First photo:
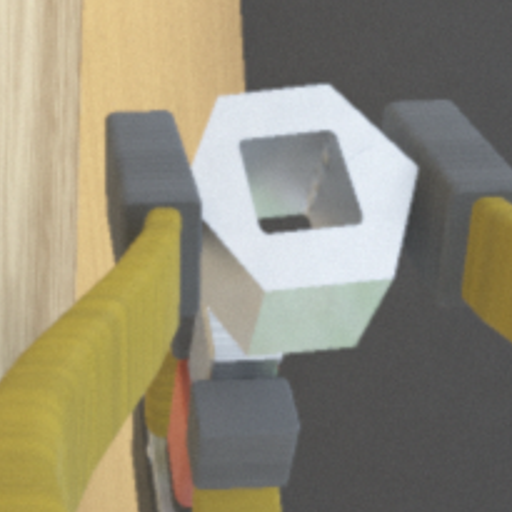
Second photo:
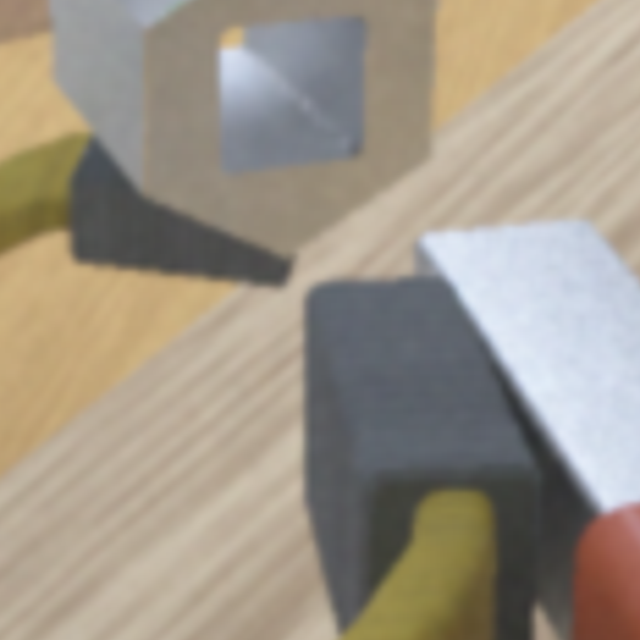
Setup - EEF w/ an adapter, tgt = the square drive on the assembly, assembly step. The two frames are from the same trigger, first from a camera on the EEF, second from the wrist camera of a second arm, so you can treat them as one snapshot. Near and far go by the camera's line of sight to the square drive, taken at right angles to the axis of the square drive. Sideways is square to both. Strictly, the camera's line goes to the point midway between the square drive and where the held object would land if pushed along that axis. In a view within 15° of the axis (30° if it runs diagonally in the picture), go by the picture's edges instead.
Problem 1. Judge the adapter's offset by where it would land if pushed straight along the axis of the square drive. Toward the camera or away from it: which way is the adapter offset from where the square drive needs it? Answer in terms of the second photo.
Toward
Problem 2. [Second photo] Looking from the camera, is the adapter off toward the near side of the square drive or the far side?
Near side
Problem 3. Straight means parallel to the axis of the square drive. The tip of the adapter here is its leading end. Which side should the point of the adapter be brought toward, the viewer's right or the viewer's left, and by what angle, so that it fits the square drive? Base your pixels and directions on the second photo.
The viewer's left, 8°
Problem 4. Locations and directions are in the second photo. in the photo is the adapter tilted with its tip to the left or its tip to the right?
right
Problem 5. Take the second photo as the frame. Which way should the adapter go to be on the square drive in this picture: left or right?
right
